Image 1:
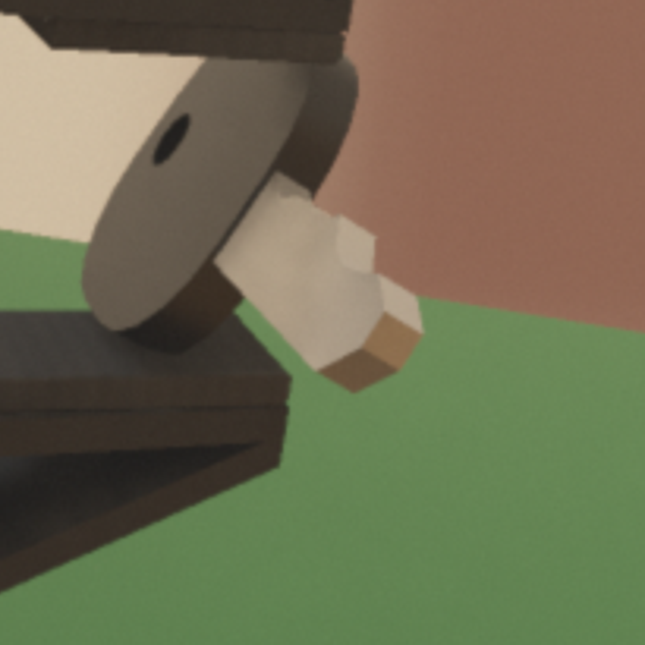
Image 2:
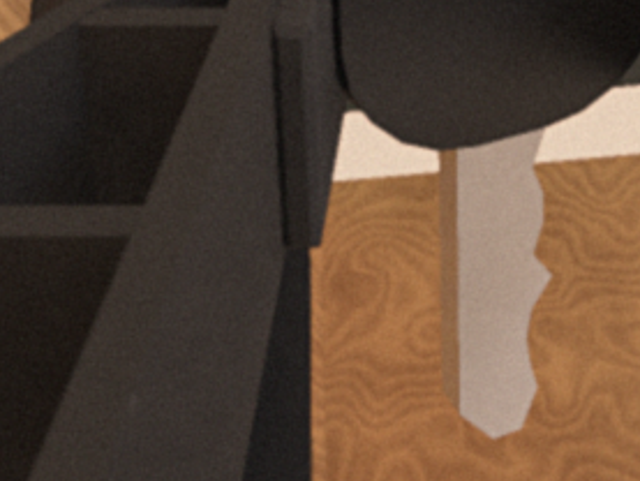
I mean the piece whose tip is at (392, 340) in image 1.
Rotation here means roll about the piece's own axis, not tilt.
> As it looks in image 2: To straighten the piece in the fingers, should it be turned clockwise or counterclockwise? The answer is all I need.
clockwise
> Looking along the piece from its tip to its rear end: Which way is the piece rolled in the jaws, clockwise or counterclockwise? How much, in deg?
clockwise, 27.9 degrees
